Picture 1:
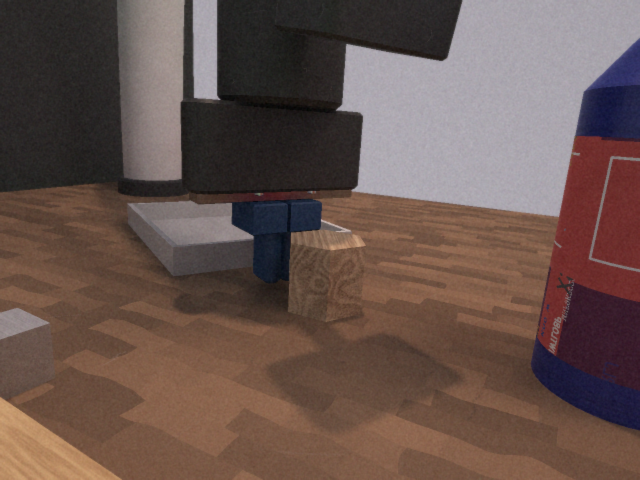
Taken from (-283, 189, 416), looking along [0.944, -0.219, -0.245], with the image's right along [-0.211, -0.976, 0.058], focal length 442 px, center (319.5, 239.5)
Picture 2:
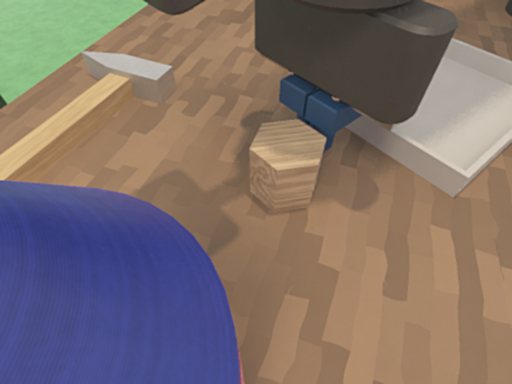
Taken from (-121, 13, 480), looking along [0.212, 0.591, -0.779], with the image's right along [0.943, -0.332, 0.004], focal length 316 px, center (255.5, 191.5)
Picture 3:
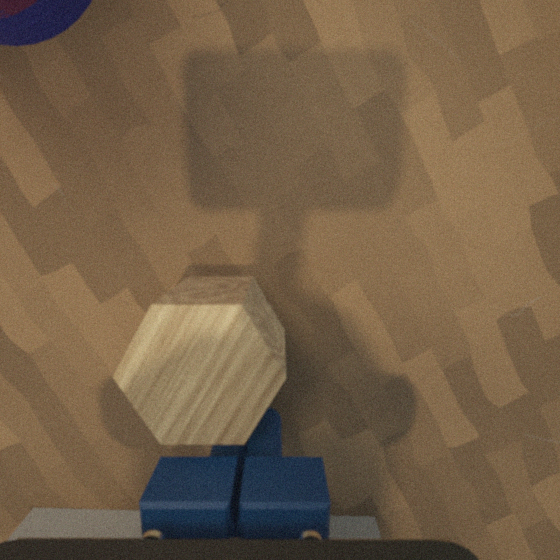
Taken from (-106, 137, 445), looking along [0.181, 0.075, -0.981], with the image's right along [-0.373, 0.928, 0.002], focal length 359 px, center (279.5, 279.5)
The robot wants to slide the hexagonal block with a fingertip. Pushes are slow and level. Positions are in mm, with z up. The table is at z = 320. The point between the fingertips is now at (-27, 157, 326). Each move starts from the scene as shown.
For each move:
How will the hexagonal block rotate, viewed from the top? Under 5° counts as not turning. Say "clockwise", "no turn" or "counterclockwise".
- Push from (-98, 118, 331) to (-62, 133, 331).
no turn
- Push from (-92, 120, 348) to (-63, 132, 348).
no turn
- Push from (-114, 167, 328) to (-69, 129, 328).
counterclockwise
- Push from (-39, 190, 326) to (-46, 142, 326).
clockwise
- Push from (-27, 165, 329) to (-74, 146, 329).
counterclockwise
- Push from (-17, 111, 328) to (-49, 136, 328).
counterclockwise
